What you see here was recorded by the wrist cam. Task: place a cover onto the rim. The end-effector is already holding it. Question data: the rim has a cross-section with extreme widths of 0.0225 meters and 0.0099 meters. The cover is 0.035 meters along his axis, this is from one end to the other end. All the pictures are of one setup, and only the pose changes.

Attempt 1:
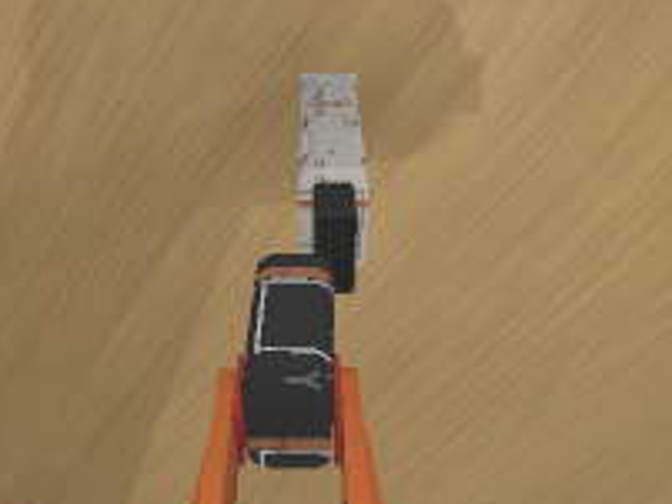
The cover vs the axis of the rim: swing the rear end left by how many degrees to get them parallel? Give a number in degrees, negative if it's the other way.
-2
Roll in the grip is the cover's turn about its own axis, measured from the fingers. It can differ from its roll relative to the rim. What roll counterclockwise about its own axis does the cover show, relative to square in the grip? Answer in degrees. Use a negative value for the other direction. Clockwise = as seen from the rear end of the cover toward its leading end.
0
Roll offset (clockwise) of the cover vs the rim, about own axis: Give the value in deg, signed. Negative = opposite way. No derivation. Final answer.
-1
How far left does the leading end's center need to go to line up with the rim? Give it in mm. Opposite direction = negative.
-8.8
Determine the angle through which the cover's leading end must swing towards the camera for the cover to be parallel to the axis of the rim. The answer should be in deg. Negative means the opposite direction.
-4

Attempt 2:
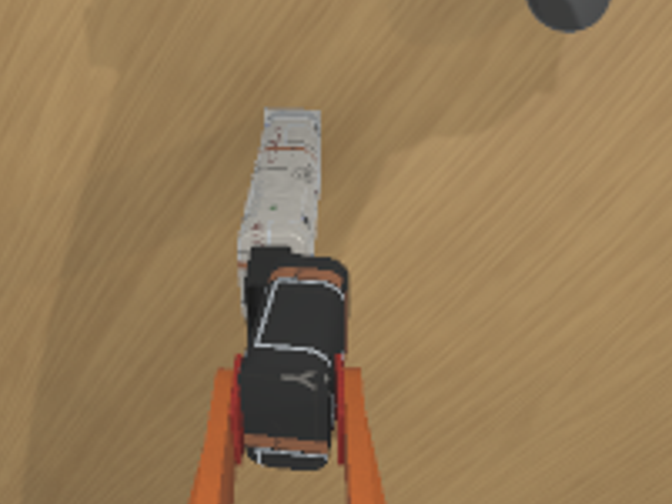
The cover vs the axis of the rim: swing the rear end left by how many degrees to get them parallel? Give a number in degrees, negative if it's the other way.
-6
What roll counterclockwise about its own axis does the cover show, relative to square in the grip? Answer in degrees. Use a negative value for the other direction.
0
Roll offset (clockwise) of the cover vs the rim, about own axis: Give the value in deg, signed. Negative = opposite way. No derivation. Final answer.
0
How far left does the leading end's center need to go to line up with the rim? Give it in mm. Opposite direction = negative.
+9.5

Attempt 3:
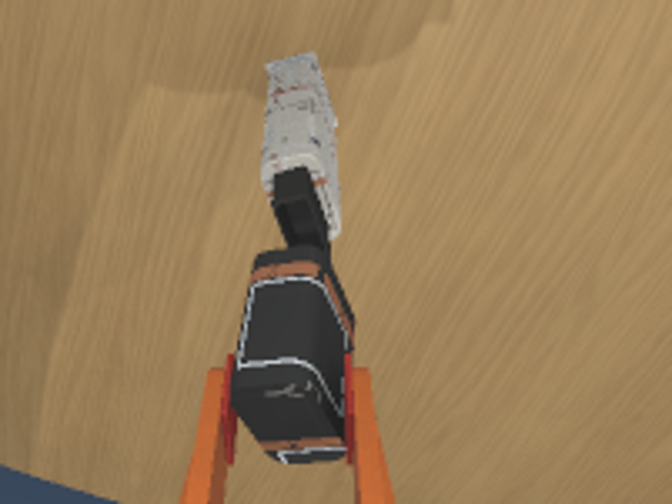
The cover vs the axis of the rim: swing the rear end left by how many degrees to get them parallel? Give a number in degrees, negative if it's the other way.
-6
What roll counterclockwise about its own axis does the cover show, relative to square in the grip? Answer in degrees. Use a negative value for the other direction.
+17
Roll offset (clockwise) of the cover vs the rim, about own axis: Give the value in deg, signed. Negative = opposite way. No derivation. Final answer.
-1
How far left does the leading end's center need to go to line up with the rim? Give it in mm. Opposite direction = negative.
+0.9
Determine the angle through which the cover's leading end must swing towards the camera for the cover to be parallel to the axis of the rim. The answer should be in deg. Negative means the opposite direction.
-10

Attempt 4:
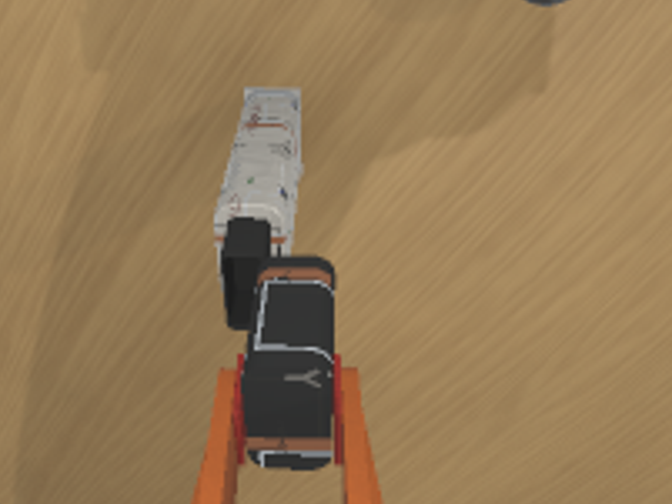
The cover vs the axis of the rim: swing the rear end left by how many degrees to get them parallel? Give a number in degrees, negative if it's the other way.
0
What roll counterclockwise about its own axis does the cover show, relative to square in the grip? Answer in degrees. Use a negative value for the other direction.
0
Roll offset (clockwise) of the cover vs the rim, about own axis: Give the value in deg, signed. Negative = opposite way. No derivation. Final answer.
0
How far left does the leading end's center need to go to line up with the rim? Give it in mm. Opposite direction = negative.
+12.1
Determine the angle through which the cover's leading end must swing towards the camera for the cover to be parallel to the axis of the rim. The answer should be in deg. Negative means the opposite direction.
0

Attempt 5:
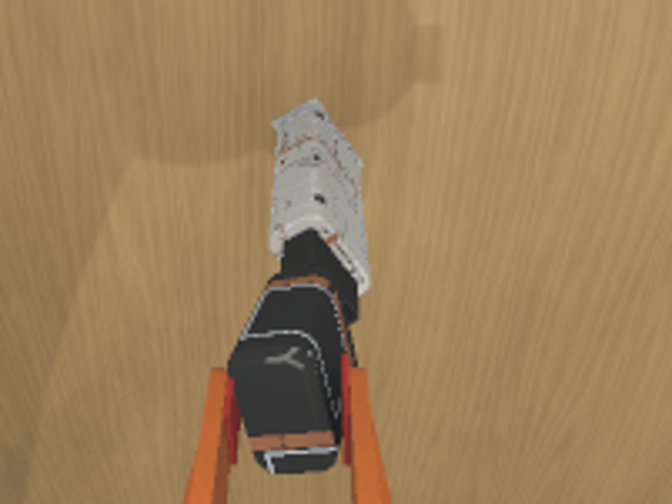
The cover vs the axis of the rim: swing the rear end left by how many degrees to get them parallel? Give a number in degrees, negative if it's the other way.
-9
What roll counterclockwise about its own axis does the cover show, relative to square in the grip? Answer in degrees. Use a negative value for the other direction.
+12
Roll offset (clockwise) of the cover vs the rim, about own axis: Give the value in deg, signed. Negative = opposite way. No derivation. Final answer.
+19
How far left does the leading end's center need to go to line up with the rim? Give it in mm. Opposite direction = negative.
-2.0
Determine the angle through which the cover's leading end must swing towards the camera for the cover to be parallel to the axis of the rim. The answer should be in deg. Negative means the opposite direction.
+12

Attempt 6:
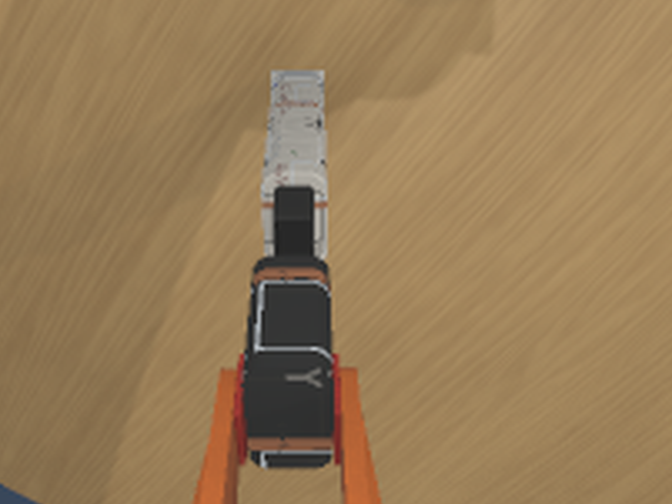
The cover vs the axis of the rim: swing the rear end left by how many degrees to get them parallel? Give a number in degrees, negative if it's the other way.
0
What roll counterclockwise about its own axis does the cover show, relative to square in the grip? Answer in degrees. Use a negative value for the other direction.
0
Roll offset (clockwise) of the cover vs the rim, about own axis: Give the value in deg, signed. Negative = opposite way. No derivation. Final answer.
0
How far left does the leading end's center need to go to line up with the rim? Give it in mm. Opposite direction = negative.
0.0
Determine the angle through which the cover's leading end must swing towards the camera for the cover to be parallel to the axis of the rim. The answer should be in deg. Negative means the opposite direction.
0

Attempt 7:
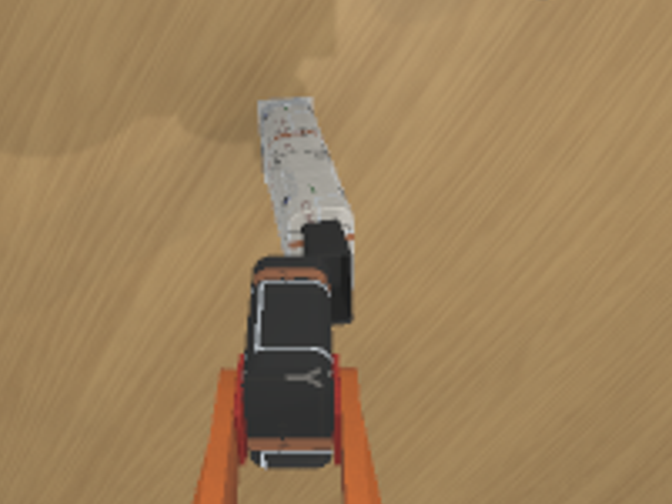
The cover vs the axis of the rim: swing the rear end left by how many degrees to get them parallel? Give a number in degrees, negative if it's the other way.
-9
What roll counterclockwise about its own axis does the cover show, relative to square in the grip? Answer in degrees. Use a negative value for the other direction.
0
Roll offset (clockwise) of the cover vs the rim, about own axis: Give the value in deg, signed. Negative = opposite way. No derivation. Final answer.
+2
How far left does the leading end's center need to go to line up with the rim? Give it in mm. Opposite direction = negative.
-10.0

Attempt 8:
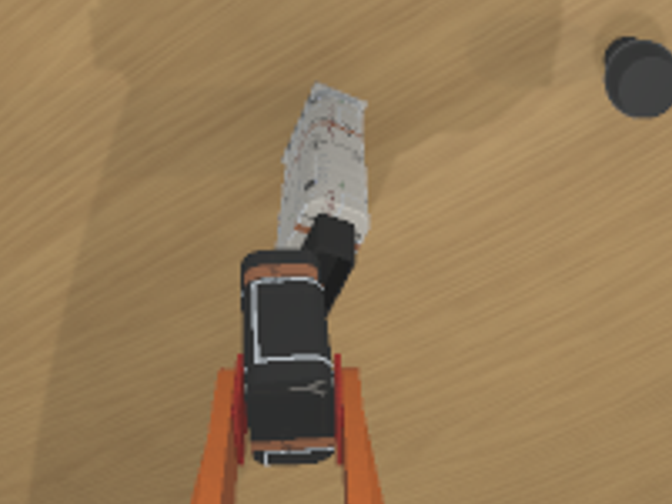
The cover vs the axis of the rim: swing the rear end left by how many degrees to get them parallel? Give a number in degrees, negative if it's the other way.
+7
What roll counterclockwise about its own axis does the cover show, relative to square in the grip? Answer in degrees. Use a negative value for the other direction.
0
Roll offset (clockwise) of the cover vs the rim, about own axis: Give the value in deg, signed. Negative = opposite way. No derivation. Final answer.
-22
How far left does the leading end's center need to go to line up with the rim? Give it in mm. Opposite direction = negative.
-8.3
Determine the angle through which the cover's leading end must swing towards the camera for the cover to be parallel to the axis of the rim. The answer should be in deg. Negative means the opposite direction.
-8
